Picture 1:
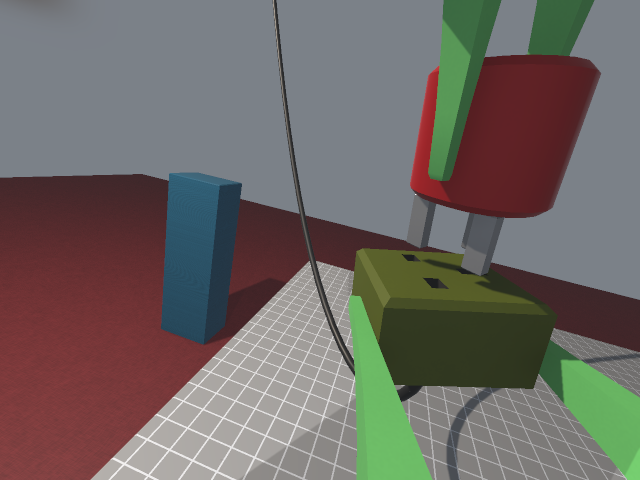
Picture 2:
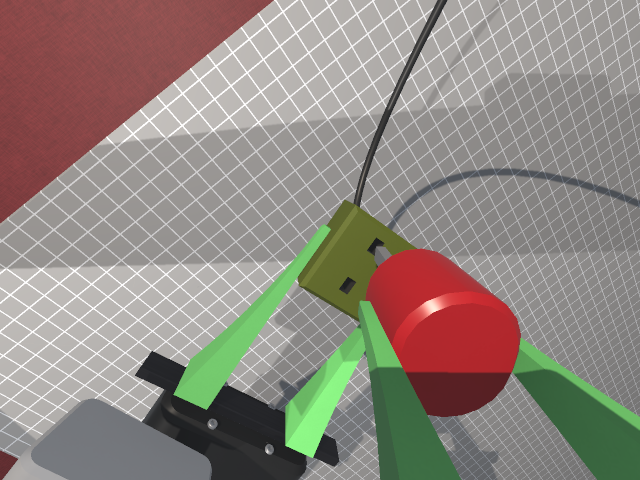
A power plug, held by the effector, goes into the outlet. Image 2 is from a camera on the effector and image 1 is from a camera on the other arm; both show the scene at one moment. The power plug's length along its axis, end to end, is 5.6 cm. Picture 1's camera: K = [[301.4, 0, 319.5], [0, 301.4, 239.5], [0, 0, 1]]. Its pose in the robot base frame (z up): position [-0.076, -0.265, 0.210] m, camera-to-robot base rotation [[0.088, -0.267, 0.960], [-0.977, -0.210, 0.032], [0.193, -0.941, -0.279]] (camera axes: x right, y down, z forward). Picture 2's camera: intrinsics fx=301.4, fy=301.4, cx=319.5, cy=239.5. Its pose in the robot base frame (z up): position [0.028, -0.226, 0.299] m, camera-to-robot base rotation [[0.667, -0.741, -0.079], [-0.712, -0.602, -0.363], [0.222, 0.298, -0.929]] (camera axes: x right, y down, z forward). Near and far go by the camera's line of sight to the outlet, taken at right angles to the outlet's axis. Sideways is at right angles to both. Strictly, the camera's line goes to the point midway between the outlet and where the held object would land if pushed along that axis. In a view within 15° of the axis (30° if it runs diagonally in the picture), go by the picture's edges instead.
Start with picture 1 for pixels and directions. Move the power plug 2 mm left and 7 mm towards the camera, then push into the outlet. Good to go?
No. Tilt the power plug's tail end 5.9 deg away from the camera, pivoting on its tip. Twist it 31.2 deg clockwise, as seen from its tail end. Then make that move, and slide it straight in.
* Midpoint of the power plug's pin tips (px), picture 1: [459, 251]
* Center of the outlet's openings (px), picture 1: [449, 270]
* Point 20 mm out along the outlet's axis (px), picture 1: [461, 211]
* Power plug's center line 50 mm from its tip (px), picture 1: [500, 92]
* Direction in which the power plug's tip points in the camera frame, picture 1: [-0.05, 0.92, 0.38]
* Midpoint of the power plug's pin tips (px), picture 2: [397, 277]
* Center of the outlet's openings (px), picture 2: [377, 276]
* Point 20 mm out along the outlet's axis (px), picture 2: [393, 294]
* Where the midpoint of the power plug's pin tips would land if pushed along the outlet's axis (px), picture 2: [392, 273]
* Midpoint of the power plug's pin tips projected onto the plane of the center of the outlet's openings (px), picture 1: [456, 265]
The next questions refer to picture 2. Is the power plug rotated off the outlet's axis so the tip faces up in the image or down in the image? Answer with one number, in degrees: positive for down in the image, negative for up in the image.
-4.2
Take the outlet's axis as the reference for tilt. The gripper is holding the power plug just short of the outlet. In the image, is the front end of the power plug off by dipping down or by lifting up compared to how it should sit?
up
